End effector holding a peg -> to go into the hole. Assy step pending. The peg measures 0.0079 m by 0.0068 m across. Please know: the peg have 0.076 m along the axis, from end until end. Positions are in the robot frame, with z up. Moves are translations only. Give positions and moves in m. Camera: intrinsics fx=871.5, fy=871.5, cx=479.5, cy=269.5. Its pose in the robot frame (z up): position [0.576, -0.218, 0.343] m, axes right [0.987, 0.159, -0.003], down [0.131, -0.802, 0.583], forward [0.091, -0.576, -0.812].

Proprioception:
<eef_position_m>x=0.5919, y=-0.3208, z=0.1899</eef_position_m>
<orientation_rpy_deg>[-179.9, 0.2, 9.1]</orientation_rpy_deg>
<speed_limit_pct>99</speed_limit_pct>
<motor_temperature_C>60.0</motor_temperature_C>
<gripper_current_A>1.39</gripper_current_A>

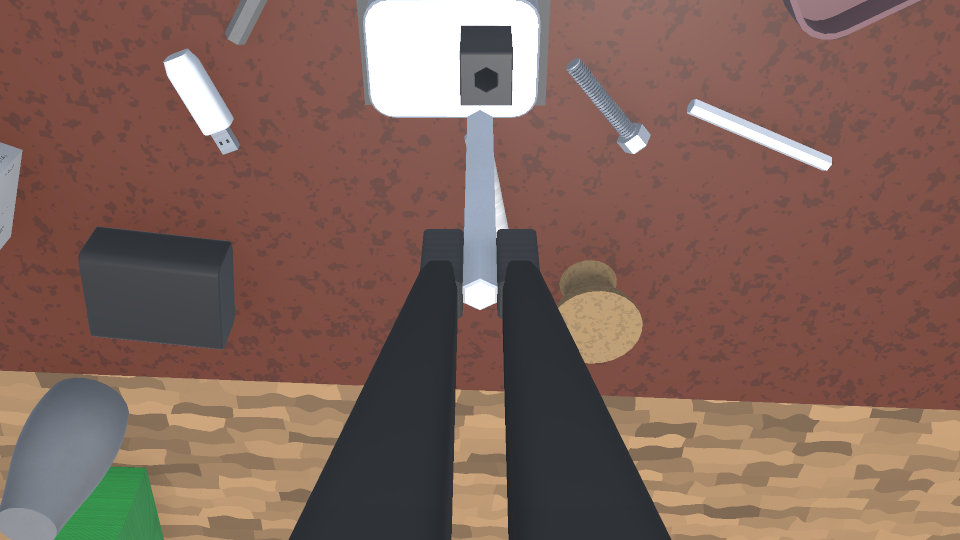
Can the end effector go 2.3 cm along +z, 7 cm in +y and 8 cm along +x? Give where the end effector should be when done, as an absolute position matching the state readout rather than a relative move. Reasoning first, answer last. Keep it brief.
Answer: Now at x=0.5919, y=-0.3208, z=0.1899
Move by x=0.0800, y=0.0700, z=0.0230
x: 0.5919 + 0.0800 = 0.6719
y: -0.3208 + 0.0700 = -0.2508
z: 0.1899 + 0.0230 = 0.2129
Answer: x=0.6719, y=-0.2508, z=0.2129

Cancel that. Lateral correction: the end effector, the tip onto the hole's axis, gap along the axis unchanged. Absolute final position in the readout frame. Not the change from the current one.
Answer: x=0.5947, y=-0.3264, z=0.1899

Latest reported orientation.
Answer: [-179.9, 0.2, 9.1]
